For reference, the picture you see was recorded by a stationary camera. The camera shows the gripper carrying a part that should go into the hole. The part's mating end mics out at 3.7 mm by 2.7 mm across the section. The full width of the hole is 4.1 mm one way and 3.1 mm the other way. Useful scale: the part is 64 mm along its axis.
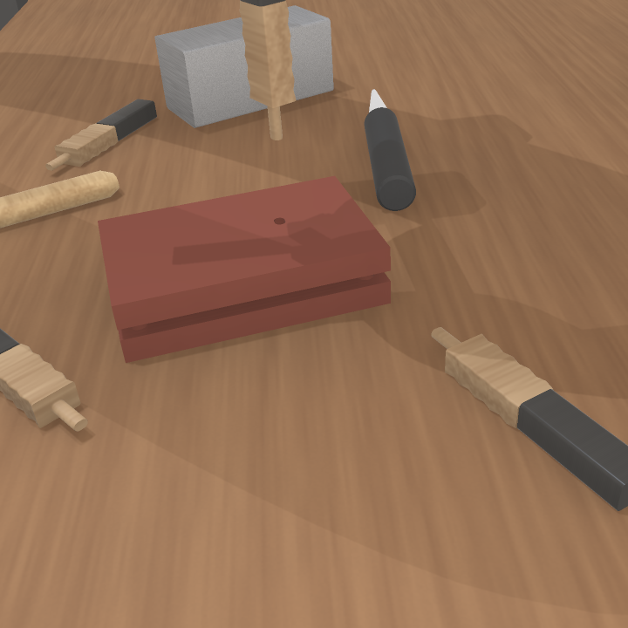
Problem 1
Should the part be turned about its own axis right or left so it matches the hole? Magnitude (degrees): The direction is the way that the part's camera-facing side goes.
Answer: Can't tell exactly from this view: probably between 44° left and 10° left. I'd look again from closer, or from another side.
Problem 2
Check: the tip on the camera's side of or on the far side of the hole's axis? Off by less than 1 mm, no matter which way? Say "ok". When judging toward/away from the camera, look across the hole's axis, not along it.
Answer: camera's side
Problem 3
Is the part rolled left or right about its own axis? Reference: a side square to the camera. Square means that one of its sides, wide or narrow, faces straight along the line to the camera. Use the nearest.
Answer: right
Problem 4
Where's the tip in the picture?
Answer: (276, 138)
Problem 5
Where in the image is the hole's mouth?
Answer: (279, 221)
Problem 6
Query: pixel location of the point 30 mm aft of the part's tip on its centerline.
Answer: (265, 23)
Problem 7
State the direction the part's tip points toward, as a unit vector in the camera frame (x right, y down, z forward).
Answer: [0.07, 0.82, 0.57]
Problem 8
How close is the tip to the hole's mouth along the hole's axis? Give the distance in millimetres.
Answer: 26.0 mm
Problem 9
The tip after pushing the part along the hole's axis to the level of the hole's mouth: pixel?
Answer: (284, 223)
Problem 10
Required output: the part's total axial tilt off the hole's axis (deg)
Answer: 0°
